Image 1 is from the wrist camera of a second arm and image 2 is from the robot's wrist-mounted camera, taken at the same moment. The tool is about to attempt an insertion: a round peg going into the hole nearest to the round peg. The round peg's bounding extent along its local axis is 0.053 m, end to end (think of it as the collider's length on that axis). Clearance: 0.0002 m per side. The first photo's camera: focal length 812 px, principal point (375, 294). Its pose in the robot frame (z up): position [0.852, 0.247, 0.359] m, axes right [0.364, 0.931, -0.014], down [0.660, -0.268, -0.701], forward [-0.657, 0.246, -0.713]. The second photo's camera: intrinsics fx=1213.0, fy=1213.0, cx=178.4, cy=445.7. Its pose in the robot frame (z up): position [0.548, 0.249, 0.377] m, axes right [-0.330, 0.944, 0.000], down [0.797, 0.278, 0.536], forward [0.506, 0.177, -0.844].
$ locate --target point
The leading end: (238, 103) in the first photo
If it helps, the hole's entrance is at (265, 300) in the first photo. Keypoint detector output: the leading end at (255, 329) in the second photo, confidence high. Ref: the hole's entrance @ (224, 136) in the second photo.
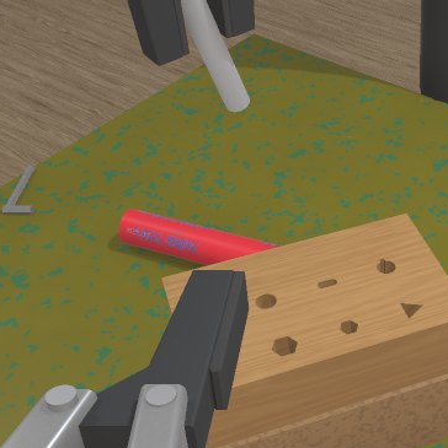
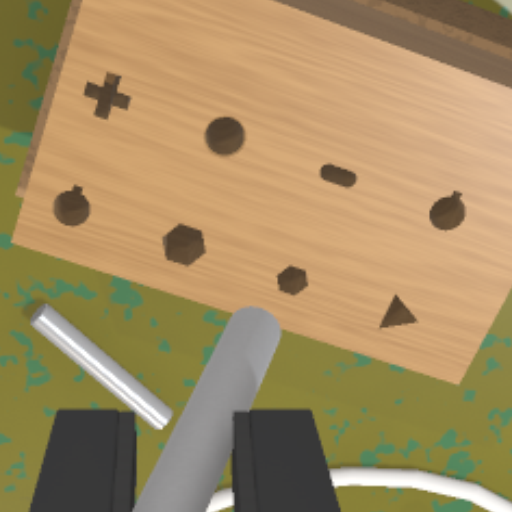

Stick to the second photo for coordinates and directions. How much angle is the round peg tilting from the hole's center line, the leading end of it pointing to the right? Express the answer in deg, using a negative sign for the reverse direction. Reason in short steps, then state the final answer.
Leading end at (255, 329)
30 mm back along its center line: (203, 439)
If it were straight, that would be at (267, 435)
The difference has a component of 64.2 px to the left
At about 7.79 px/mm, that's 64.2 / 7.79 = 8.2 mm
Its back end leans asin(8.2 / 30) = 16° that way, so its leading end points to the right
Final answer: 16
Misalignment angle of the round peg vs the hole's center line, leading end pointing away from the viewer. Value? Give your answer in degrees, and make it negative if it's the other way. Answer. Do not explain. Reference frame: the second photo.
0
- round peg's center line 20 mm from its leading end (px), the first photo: (216, 56)
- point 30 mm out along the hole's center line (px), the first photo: (257, 245)
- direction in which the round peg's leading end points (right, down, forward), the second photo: [0.27, -0.55, 0.79]
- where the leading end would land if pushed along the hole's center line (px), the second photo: (232, 134)
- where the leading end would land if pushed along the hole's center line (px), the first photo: (268, 298)
